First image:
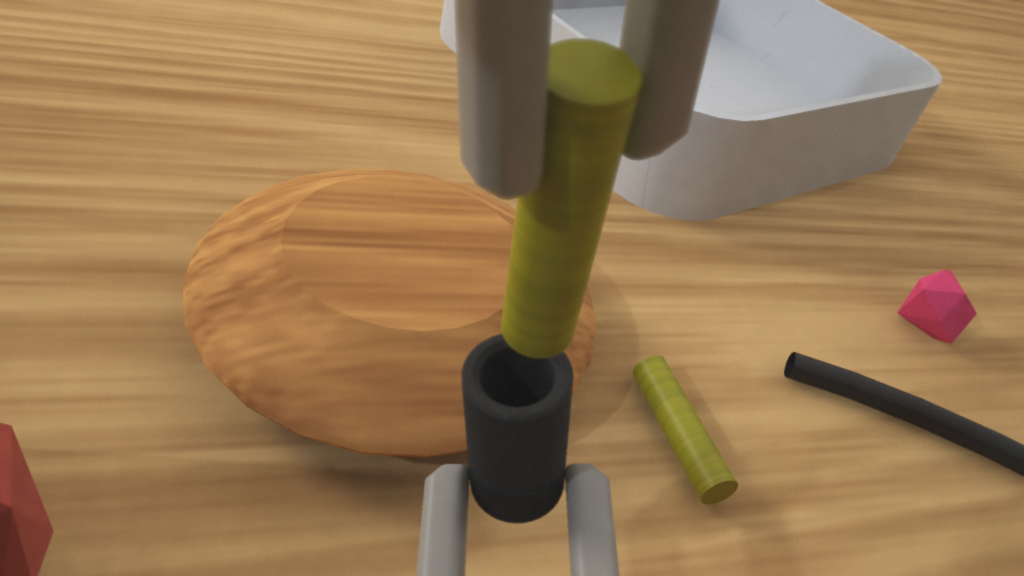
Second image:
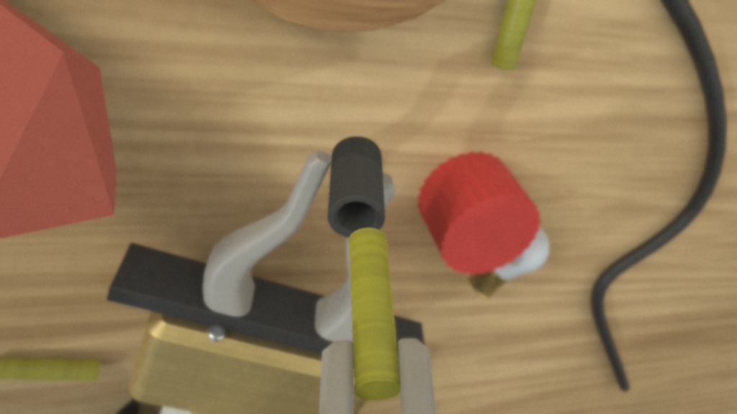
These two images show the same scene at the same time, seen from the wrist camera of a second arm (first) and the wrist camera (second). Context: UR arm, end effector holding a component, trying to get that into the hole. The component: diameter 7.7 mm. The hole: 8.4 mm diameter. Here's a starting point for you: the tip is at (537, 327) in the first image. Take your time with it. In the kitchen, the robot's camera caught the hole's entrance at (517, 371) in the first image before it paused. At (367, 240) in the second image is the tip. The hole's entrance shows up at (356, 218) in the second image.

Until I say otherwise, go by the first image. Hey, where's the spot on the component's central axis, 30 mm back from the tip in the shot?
(584, 94)

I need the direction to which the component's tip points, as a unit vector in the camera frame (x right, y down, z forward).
[-0.09, 0.61, 0.78]

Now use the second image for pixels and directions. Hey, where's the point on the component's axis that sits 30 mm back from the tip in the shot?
(377, 378)

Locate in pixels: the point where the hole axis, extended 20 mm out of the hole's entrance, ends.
(356, 289)

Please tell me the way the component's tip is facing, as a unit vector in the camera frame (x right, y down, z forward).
[-0.06, -0.74, 0.67]

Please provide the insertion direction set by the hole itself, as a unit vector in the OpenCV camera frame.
[-0.01, -0.64, 0.76]

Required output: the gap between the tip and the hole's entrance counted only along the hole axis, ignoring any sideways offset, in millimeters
6.5 mm

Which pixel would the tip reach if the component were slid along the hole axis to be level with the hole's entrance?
(367, 219)

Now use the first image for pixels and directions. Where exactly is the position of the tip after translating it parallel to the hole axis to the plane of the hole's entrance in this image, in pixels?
(536, 365)

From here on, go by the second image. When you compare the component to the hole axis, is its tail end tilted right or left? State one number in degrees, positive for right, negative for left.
2

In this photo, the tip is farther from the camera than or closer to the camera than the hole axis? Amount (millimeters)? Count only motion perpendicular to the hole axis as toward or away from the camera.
farther, 0.1 mm

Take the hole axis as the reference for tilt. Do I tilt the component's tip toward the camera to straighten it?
No.

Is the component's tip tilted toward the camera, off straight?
Yes.

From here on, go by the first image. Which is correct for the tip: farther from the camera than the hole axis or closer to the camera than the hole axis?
farther

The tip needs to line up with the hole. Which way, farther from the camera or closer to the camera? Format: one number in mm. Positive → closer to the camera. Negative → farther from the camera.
0.9
